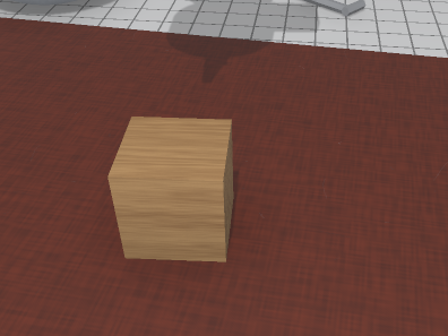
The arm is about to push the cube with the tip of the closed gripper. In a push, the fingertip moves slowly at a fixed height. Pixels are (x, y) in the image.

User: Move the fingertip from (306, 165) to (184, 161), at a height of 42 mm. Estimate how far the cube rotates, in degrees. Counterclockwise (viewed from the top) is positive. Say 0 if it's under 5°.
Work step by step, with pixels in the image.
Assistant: In the image, it goes mostly left.
The center of mass is at (178, 188). Projected to the push's height, it's at (175, 161).
The push's line passes through the center of mass.
Pushing left, through the center of mass, slides it with almost no turn.
Answer: 0
